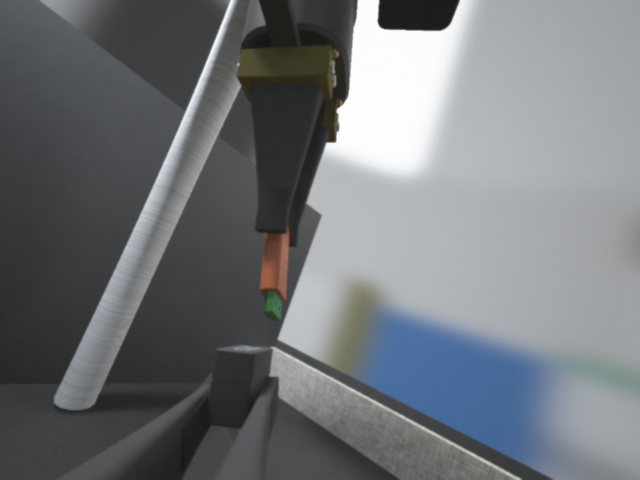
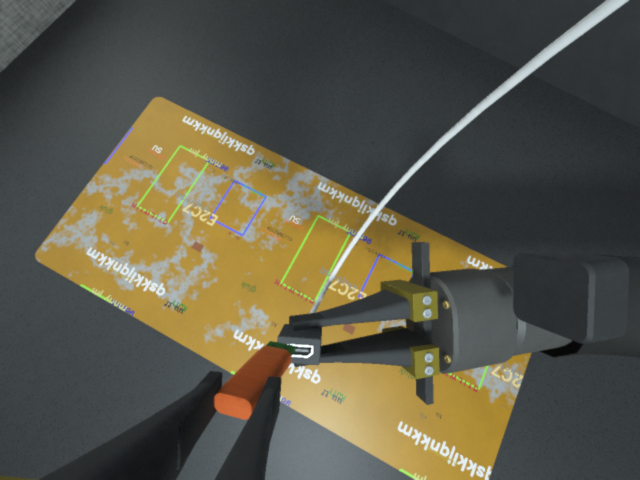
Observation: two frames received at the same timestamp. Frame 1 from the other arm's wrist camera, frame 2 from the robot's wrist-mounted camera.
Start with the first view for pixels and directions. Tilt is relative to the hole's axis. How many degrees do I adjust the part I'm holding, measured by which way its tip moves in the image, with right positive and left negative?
-2°
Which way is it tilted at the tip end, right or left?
right
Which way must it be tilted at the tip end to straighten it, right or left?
left
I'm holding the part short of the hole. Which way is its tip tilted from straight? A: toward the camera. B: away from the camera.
A
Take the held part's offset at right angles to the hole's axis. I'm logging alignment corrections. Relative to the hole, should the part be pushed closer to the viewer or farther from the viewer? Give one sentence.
It should be pushed closer to the viewer.
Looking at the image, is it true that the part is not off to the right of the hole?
No
